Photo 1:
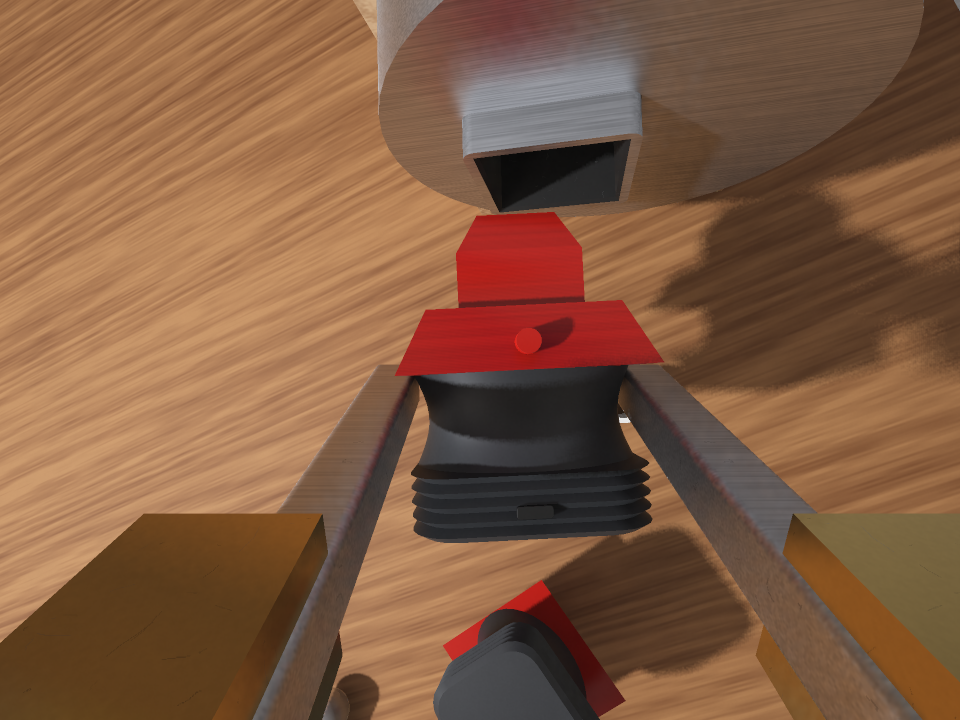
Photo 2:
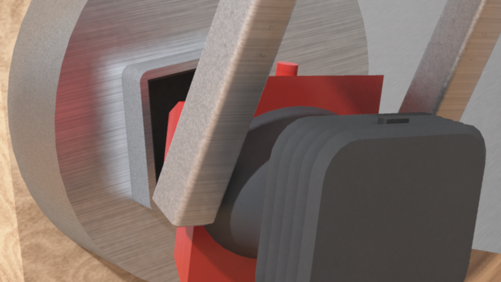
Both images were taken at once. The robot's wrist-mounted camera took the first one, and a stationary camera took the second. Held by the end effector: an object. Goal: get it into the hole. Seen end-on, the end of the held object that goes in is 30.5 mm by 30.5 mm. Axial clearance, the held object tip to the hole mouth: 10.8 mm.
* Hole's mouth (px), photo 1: [554, 182]
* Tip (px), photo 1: [513, 226]
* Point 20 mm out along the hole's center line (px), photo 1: [556, 255]
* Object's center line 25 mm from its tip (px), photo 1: [517, 317]
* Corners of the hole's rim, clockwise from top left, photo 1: [478, 160], [626, 141], [615, 199], [502, 211]
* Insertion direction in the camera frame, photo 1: [-0.02, -1.00, 0.03]
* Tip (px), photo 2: [194, 146]
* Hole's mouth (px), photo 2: [204, 127]
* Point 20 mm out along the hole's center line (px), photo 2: [247, 142]
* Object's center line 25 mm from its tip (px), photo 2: [252, 169]
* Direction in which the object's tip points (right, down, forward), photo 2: [-0.63, -0.23, 0.74]
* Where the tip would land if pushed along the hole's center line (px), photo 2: [172, 138]
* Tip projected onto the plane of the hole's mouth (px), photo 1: [512, 187]
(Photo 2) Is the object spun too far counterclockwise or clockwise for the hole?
Clockwise
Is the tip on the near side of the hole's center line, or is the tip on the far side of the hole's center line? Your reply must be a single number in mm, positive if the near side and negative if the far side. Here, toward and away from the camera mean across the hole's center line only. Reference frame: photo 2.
+9.8
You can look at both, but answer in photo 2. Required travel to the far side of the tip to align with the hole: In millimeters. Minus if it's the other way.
+9.8
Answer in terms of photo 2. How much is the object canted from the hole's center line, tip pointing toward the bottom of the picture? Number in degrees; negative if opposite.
-1
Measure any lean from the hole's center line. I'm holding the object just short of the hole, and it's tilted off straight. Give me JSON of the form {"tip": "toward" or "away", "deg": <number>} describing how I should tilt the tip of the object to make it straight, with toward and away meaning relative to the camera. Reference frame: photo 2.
{"tip": "away", "deg": 2}
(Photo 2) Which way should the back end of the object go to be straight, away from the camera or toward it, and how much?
Toward the camera, 2 degrees.
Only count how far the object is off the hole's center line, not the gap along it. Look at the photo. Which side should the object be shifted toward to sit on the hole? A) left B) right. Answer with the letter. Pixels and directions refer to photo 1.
B
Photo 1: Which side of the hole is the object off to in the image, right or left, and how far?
Left, 11.4 mm
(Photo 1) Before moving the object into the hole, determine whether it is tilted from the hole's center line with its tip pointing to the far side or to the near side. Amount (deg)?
Near side, 1°
